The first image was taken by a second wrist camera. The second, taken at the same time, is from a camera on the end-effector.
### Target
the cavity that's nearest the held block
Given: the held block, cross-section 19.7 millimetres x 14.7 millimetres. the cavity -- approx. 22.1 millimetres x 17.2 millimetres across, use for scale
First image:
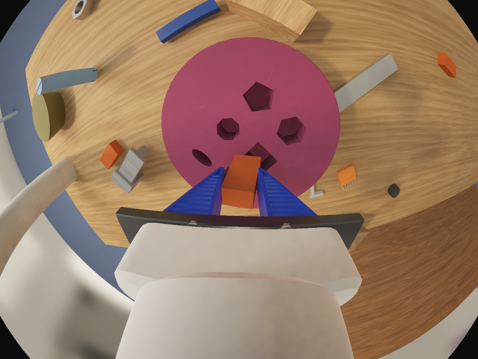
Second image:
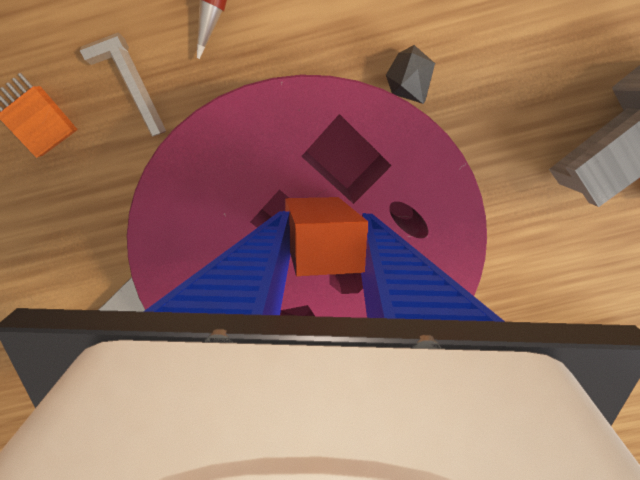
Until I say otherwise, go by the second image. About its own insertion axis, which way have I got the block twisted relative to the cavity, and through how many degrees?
Counterclockwise, through 42.0 degrees.
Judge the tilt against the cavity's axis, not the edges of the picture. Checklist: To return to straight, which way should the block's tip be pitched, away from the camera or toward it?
The tip should be pitched 7.2° toward the camera.
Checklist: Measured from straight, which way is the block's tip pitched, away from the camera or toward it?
The tip is pitched 7.2° away from the camera.
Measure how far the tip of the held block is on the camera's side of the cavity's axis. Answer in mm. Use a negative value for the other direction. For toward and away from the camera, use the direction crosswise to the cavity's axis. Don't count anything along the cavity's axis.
3.9
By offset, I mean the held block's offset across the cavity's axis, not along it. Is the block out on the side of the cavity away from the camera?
No
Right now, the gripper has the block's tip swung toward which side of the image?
Left
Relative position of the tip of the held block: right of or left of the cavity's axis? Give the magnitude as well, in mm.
9.4 mm right
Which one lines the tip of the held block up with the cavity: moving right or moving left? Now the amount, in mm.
9.4 mm left
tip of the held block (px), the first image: (247, 163)
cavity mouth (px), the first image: (260, 158)
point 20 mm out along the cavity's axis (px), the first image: (260, 171)
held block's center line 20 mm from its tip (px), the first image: (243, 179)
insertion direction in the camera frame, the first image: [0.09, -0.53, 0.85]
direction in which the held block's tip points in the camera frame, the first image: [0.20, -0.62, 0.76]
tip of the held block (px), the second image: (312, 217)
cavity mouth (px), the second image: (287, 224)
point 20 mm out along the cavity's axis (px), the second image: (284, 246)
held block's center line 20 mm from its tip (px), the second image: (320, 230)
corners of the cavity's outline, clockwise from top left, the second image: (279, 189), (323, 226), (294, 257), (249, 222)
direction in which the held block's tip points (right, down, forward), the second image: [-0.16, -0.27, 0.95]
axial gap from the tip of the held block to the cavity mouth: 2.1 mm
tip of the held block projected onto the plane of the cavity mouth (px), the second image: (312, 215)
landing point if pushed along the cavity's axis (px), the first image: (247, 162)
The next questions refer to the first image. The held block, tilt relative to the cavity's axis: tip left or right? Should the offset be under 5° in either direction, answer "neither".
right
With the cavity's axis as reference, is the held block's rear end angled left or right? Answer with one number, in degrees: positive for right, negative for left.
-6.5
